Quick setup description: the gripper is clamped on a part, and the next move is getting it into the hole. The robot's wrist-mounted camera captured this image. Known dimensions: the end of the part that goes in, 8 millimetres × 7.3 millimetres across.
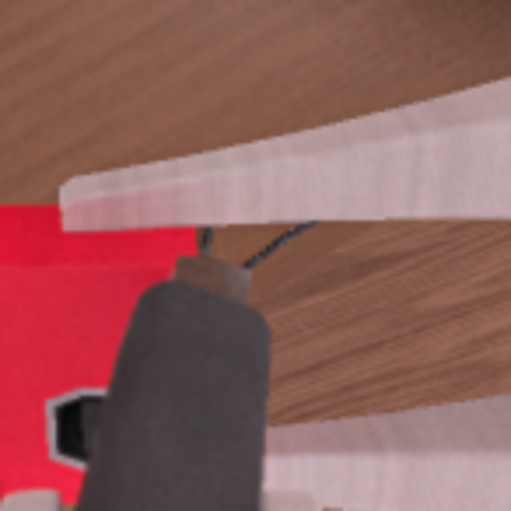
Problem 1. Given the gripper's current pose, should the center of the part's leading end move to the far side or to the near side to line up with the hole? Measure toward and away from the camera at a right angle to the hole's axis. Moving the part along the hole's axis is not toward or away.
Far side
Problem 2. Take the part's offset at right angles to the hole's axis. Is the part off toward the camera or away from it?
toward
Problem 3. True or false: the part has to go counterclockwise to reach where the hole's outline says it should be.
True.
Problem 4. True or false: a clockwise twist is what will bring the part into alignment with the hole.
False
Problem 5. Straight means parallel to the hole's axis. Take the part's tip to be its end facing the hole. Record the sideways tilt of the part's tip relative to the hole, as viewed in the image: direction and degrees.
Right, 6°
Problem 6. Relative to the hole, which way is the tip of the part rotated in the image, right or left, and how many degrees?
Right, 6 degrees
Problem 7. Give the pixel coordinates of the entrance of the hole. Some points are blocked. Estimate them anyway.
x=92, y=430
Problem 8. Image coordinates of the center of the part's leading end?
x=202, y=292
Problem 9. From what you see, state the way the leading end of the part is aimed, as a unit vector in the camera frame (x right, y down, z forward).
[0.09, -0.58, 0.81]
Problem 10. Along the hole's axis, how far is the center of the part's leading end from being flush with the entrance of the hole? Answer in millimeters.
3 mm
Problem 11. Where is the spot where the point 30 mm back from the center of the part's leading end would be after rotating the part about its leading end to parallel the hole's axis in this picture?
x=213, y=456
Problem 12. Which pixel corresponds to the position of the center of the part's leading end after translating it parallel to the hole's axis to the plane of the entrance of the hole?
x=201, y=280
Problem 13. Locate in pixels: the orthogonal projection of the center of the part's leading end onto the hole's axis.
x=91, y=443
